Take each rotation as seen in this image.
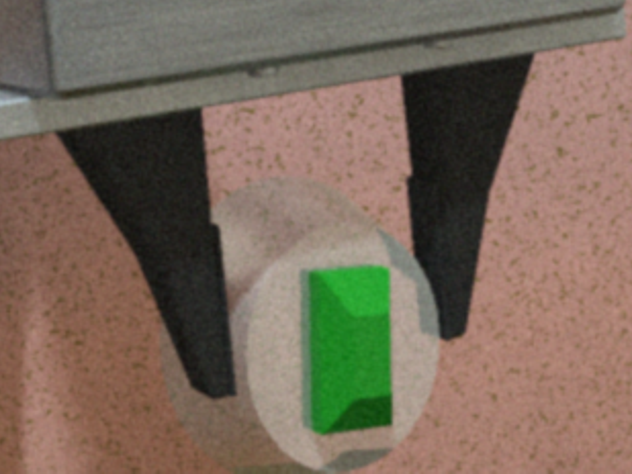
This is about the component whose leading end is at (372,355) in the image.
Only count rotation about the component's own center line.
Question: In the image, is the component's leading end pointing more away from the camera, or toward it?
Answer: toward
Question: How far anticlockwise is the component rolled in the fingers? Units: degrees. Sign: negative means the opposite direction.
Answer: -7
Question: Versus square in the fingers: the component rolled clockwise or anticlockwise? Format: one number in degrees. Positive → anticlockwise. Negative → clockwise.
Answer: -7
